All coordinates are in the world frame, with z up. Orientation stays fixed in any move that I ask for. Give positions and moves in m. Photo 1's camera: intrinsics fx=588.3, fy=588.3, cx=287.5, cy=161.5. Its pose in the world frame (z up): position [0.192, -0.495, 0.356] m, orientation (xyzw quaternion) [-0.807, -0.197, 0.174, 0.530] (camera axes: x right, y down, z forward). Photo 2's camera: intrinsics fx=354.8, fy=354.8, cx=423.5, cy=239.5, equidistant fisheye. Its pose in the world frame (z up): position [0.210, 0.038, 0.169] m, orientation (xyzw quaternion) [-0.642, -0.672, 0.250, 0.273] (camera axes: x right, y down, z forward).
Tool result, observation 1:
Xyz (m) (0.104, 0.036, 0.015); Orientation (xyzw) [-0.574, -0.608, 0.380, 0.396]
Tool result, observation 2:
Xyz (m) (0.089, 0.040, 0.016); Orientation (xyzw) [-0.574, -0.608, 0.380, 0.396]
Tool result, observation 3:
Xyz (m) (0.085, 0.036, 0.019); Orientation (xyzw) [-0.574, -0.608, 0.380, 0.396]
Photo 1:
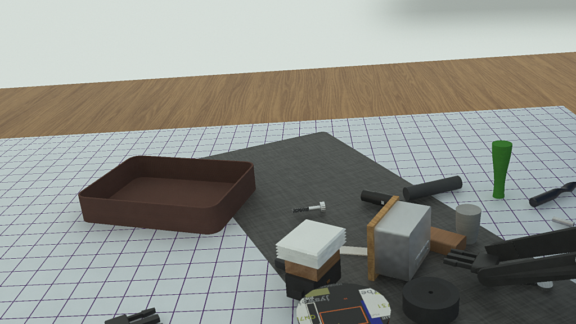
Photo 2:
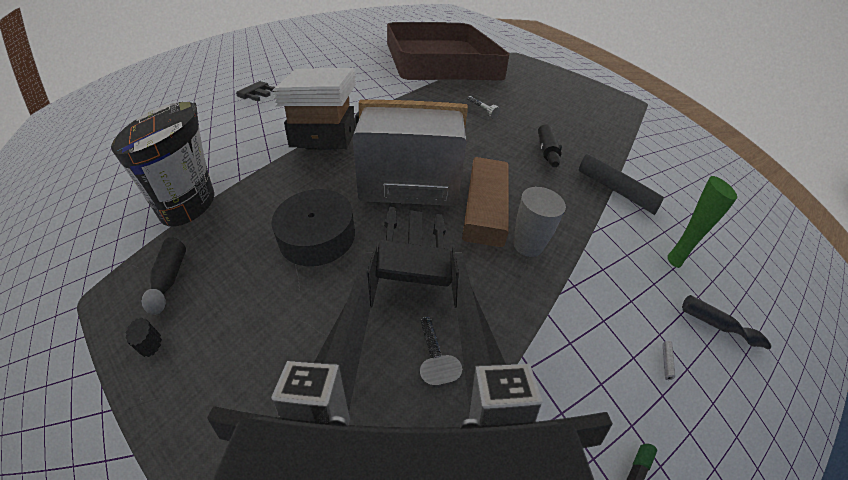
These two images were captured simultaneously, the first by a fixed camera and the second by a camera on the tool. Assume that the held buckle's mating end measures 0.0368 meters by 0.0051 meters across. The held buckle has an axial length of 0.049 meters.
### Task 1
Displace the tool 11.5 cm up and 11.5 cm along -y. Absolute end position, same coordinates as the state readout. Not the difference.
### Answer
(0.085, -0.079, 0.134)

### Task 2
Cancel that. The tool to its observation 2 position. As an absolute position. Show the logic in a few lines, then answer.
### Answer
Now at (0.085, 0.036, 0.019)
Move by (0.004, 0.004, -0.003)
x: 0.085 + 0.004 = 0.089
y: 0.036 + 0.004 = 0.040
z: 0.019 - 0.003 = 0.016
Final answer: (0.089, 0.040, 0.016)
